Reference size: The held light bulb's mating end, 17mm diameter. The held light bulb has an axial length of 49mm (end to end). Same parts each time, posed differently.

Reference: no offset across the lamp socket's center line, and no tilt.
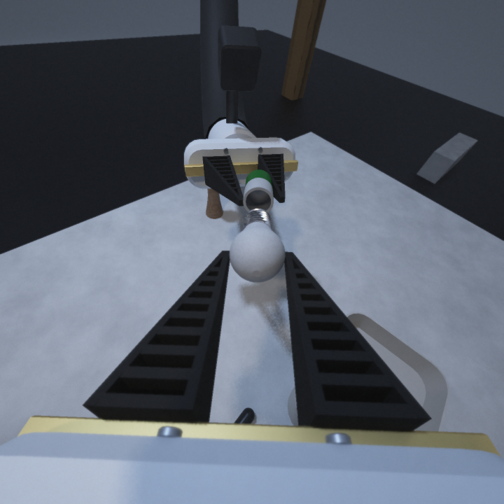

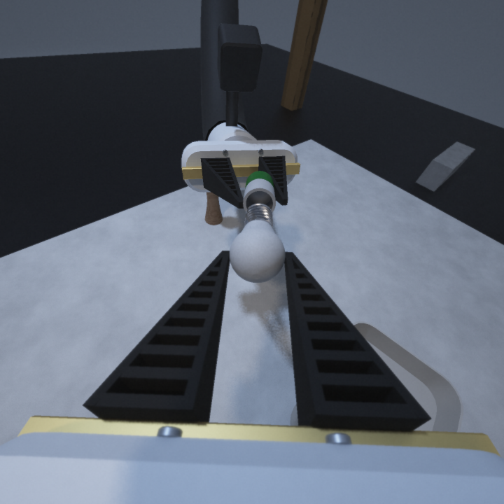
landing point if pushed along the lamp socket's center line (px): (259, 204)

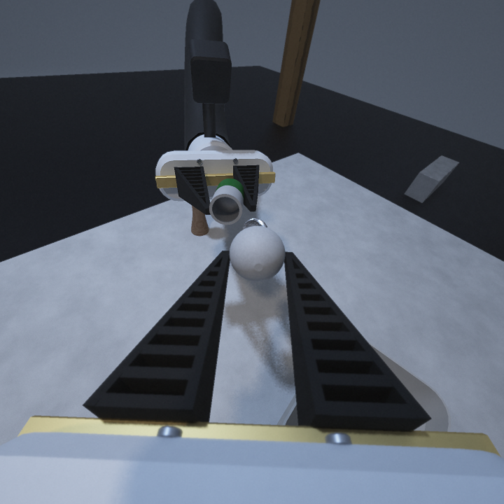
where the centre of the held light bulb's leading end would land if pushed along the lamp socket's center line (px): (254, 222)

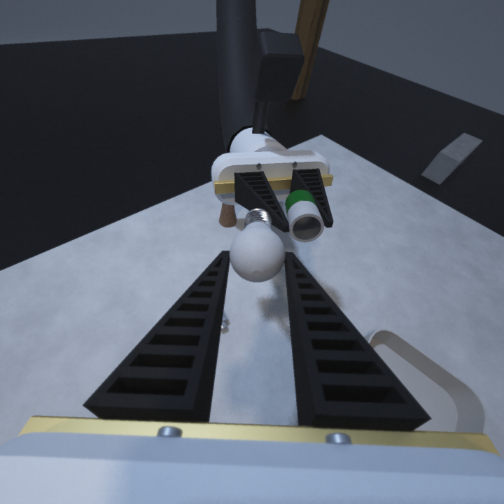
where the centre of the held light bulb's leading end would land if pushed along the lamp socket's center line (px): (258, 219)

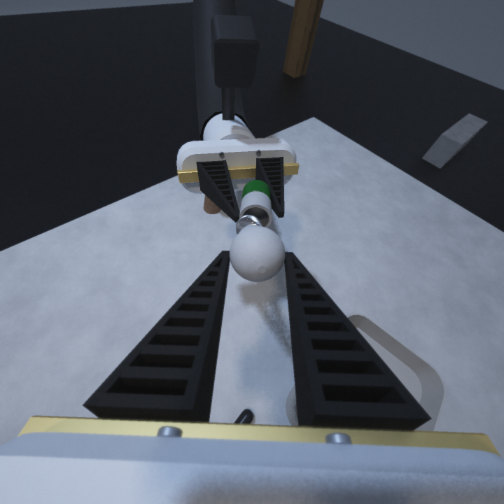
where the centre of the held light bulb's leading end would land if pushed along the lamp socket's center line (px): (248, 218)
